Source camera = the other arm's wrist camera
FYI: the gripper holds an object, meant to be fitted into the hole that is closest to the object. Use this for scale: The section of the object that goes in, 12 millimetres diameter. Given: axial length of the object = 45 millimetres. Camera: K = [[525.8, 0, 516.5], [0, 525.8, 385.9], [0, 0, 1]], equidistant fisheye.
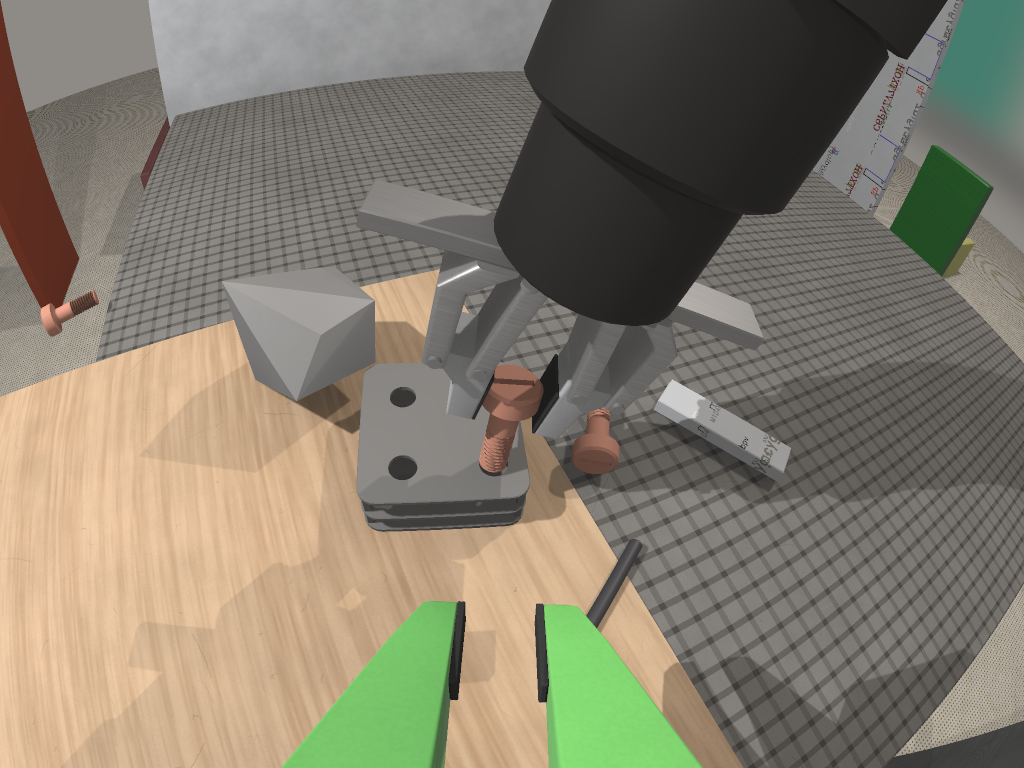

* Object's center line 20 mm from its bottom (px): (501,429)

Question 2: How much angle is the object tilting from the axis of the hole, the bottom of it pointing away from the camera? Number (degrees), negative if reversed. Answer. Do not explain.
-10

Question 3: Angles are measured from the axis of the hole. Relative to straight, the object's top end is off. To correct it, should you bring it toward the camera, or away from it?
toward
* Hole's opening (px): (493,463)
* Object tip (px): (492,462)
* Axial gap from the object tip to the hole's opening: 2 mm

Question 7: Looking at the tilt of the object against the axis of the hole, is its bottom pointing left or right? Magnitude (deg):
5° left

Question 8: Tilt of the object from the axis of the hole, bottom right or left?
Left
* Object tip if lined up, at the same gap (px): (493,460)
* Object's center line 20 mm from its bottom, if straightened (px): (496,435)
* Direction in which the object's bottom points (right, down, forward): [-0.21, 0.76, 0.62]
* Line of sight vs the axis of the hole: 33°

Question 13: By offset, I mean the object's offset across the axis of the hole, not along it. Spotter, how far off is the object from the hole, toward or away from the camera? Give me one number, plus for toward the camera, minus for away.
+1 mm

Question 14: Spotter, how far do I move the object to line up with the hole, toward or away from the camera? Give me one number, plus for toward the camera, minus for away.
-1 mm
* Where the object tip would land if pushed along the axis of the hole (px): (492,465)
